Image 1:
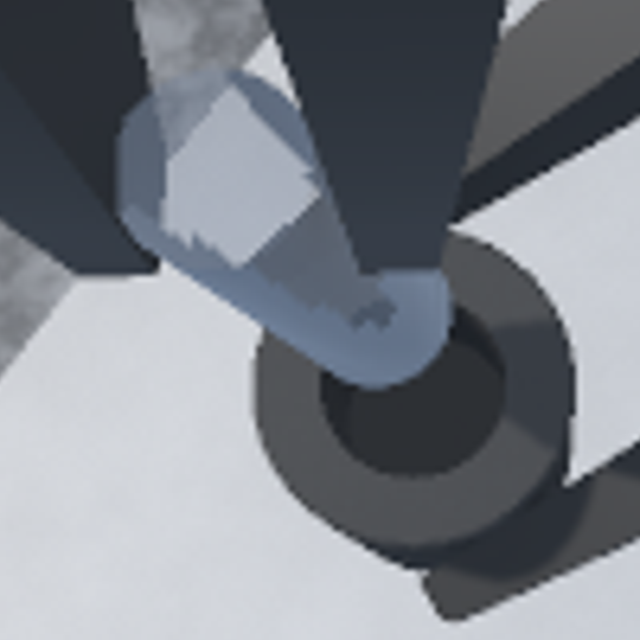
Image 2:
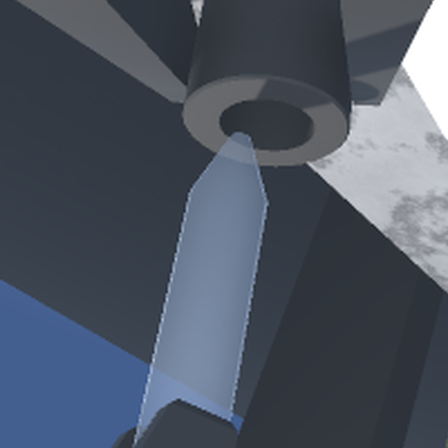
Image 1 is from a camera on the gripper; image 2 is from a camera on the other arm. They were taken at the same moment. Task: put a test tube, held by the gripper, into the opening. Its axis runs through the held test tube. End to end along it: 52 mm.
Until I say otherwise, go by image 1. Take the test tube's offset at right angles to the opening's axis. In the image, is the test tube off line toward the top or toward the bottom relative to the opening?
Toward the top
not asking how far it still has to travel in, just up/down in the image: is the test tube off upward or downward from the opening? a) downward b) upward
b
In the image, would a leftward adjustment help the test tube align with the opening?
No
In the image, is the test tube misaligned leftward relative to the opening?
Yes
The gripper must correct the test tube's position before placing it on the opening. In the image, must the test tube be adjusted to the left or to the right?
To the right
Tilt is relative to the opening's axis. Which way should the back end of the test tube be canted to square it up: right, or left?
It should be canted right.
